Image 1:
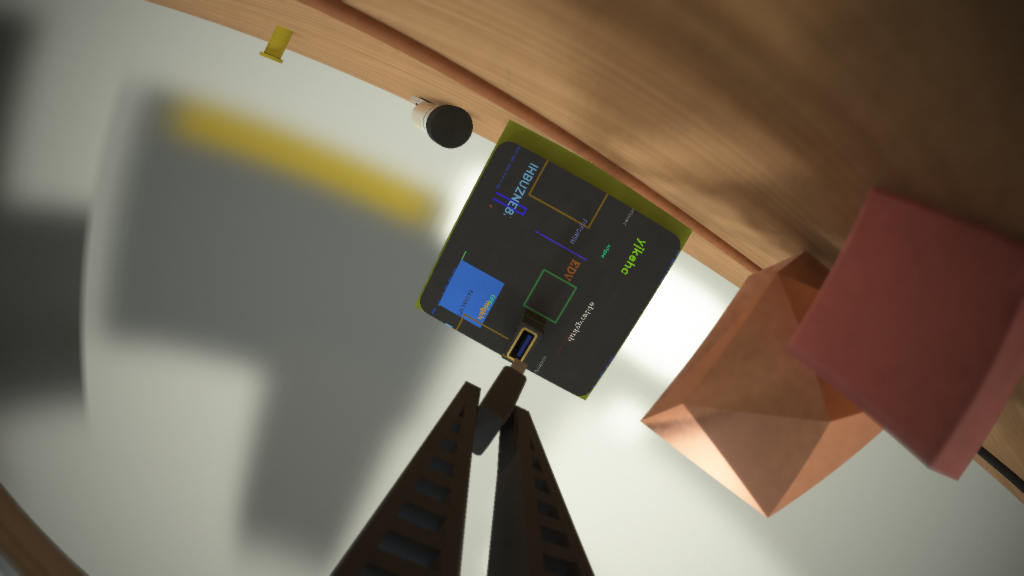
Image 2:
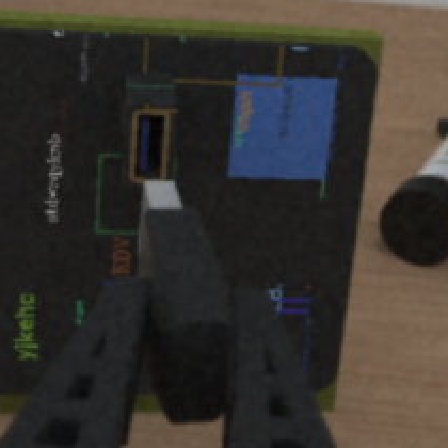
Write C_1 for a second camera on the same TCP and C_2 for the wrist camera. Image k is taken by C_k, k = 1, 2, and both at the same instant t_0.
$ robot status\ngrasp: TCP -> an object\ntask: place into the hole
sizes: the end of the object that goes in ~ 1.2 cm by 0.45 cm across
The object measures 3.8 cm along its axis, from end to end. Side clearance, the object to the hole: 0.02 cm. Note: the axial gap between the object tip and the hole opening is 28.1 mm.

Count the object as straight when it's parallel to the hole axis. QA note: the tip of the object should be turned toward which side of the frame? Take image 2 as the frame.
Right
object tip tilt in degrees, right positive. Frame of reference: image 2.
-5
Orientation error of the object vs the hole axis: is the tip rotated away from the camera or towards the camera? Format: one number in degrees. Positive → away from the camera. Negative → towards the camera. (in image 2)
-1
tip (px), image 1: (512, 375)
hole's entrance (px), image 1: (521, 345)
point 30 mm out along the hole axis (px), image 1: (511, 378)
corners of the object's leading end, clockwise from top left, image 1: (515, 357), (528, 364), (509, 393), (497, 386)
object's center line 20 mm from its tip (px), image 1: (498, 401)
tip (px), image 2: (155, 217)
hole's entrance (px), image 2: (149, 146)
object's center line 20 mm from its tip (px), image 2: (175, 288)
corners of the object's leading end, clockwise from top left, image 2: (143, 180), (174, 180), (167, 253), (137, 253)
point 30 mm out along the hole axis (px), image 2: (156, 223)
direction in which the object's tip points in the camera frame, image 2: [-0.21, -0.29, 0.94]
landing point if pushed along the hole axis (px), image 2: (149, 147)
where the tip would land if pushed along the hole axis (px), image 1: (521, 345)
